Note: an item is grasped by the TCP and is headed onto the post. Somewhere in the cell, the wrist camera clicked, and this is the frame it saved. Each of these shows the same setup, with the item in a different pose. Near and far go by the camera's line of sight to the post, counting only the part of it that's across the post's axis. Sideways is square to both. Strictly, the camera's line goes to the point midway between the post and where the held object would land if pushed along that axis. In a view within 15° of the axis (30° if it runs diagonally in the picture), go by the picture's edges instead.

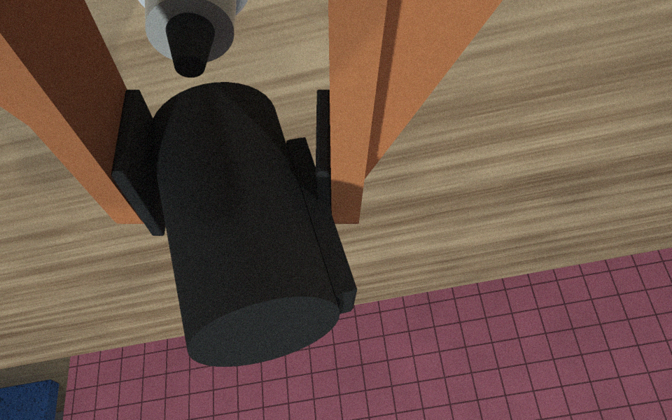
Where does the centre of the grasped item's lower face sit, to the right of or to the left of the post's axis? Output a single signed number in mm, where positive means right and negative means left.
3.3
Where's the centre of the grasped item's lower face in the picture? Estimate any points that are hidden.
(214, 126)
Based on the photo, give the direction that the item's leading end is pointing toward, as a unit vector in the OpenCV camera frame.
[-0.28, -0.81, 0.51]
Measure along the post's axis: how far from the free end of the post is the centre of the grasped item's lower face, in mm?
8.5 mm

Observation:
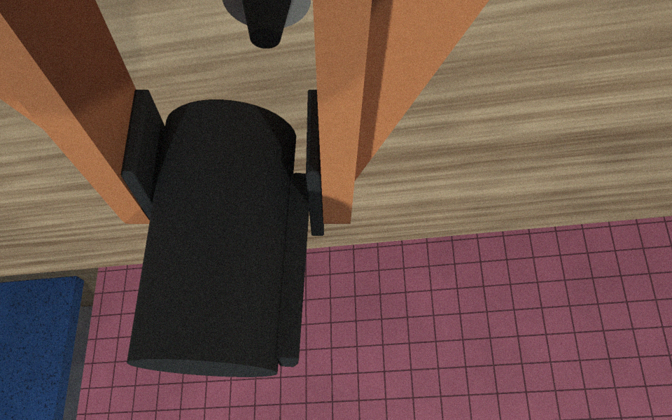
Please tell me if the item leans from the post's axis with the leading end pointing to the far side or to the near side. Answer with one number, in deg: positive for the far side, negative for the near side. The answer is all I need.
-5
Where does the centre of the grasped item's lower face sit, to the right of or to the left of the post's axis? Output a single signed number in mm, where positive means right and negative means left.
-3.7
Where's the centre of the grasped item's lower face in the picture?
(232, 131)
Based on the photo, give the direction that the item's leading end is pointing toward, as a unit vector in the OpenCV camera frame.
[0.05, -0.94, 0.35]
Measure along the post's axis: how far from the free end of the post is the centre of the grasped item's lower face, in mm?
12.3 mm

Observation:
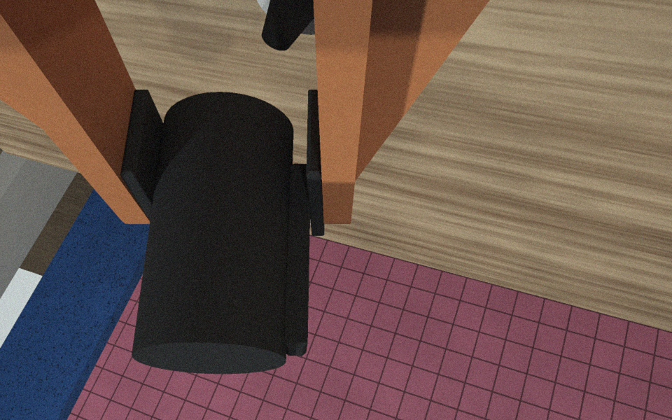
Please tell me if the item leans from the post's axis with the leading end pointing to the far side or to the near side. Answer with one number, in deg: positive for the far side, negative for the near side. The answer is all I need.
8
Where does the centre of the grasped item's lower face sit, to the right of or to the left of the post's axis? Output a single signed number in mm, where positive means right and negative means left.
-0.1
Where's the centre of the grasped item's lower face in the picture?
(229, 128)
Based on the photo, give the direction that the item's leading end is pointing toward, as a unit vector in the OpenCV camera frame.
[0.00, -0.91, 0.42]
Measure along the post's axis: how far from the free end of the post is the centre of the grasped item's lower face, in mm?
13.2 mm

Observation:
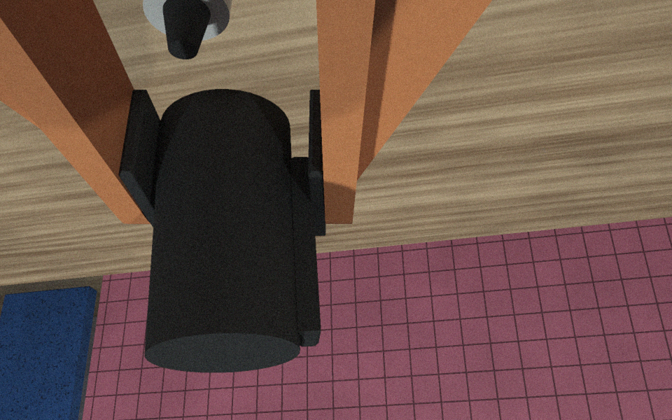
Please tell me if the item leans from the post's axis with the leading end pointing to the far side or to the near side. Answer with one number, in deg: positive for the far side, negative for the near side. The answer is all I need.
2
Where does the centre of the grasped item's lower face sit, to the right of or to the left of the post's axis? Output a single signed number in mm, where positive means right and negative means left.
6.5
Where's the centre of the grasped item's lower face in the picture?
(226, 127)
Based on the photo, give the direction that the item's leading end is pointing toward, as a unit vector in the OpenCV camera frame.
[-0.07, -0.89, 0.45]
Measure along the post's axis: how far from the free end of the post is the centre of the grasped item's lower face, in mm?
13.0 mm

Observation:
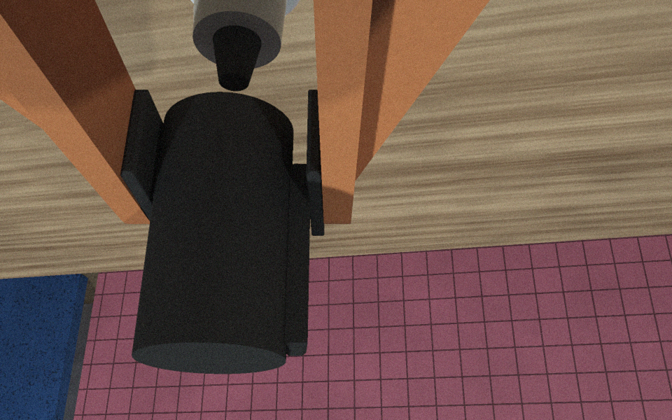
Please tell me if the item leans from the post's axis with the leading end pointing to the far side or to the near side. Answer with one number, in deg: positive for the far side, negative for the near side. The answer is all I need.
0
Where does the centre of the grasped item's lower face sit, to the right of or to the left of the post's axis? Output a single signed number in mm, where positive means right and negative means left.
0.0
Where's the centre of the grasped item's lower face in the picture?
(229, 128)
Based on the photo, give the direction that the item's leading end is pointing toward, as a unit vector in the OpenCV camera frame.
[0.00, -0.91, 0.42]
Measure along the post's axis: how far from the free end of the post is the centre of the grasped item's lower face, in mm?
7.3 mm

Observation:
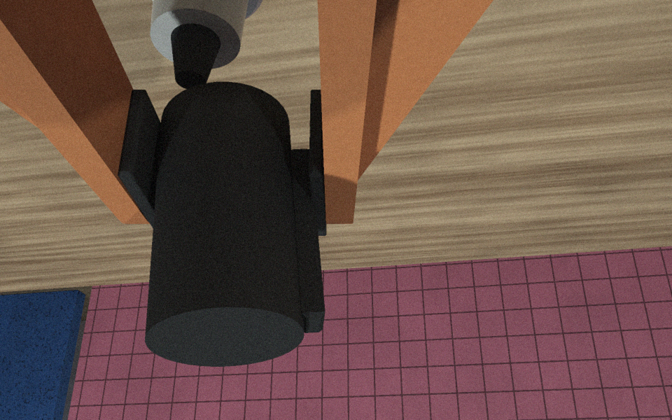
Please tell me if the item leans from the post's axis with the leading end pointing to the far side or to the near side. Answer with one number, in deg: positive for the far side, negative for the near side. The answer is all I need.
7
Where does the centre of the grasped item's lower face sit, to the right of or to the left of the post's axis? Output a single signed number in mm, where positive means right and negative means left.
5.2
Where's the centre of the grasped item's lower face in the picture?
(226, 124)
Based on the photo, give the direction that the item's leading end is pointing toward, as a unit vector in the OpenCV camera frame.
[-0.09, -0.84, 0.54]
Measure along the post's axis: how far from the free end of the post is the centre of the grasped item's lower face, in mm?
5.7 mm

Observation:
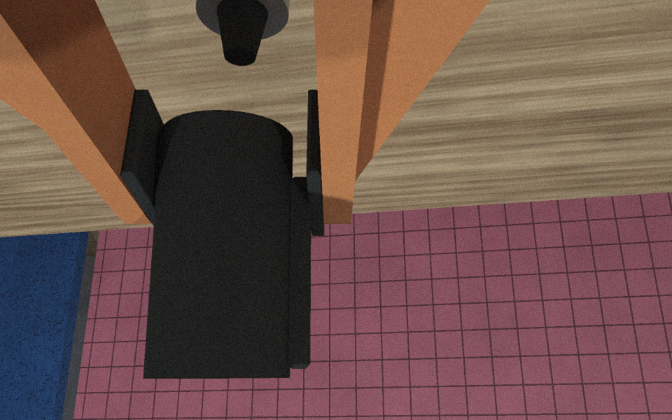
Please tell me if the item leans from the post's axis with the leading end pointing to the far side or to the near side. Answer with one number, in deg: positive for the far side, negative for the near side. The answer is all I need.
-6
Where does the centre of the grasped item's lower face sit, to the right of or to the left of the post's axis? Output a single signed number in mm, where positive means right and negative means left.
-0.9
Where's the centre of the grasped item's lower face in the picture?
(227, 135)
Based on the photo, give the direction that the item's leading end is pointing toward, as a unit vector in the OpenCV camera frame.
[-0.01, -0.97, 0.25]
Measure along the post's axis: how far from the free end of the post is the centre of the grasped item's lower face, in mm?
9.8 mm
